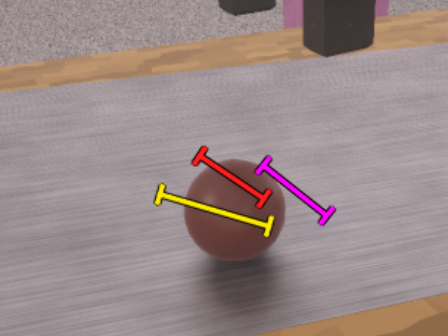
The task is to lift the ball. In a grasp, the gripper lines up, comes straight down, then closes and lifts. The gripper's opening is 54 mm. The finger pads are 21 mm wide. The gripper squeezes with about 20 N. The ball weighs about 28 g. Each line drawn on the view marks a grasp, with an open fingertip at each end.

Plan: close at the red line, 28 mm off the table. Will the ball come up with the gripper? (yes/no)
no
